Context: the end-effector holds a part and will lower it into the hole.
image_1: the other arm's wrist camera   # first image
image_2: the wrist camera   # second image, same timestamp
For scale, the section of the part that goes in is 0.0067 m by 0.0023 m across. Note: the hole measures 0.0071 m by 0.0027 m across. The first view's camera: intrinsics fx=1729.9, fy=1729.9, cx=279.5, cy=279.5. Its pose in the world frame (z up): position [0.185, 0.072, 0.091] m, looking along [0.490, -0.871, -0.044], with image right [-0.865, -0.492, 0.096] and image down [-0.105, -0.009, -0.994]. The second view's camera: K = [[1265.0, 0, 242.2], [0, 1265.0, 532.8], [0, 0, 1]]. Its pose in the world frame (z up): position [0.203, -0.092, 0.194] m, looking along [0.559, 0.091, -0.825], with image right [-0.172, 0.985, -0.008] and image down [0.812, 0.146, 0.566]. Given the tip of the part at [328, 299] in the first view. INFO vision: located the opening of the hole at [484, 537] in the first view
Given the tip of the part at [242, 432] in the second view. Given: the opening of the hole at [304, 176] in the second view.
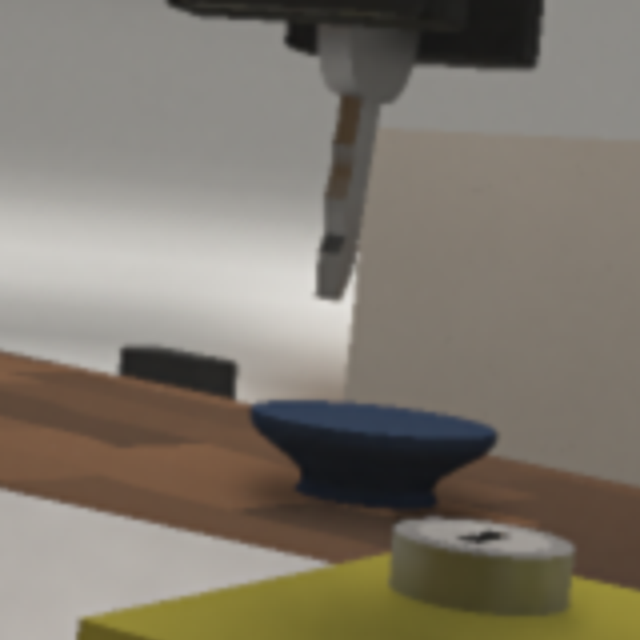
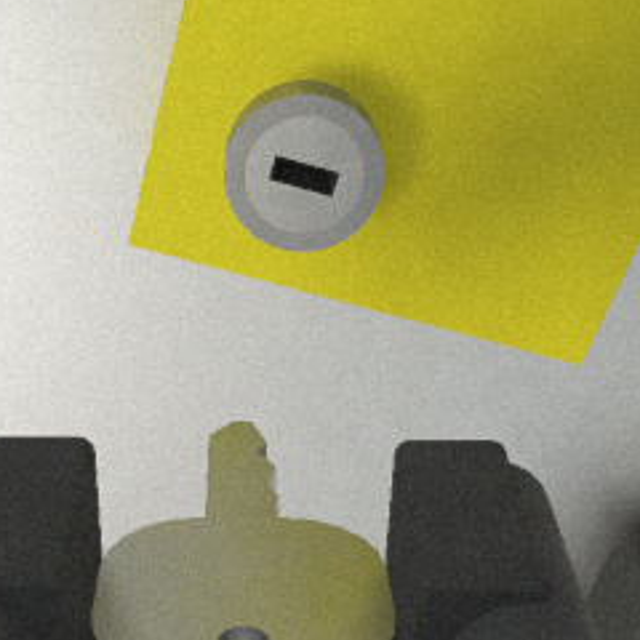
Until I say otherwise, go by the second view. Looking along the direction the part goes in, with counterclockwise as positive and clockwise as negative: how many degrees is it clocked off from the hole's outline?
15°

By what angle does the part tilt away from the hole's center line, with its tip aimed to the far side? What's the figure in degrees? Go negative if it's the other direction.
4

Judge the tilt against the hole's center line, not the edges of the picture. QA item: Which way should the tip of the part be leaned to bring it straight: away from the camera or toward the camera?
The tip should be leaned 4° toward the camera.

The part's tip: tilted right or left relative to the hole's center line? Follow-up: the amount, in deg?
1 deg left

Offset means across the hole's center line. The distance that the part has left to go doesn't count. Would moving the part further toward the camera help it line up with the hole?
Yes
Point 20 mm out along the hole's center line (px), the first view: [505, 326]
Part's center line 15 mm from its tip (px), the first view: [352, 152]
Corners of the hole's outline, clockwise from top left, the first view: [452, 538], [489, 530], [514, 536], [478, 544]
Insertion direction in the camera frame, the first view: [-0.10, 0.99, 0.04]
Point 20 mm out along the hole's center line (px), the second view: [311, 247]
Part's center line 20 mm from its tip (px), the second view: [242, 531]
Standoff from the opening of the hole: 20.2 mm
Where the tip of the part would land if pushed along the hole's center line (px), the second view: [243, 344]
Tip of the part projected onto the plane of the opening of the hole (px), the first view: [308, 498]

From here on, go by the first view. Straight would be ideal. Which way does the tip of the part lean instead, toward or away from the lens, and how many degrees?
Away from the lens, 2°

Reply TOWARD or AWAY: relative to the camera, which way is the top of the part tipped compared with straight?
TOWARD

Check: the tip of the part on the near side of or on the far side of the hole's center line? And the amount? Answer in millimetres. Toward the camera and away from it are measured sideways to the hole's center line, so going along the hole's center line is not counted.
11.3 mm to the far side

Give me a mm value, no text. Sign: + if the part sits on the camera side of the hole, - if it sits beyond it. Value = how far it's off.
-11.3
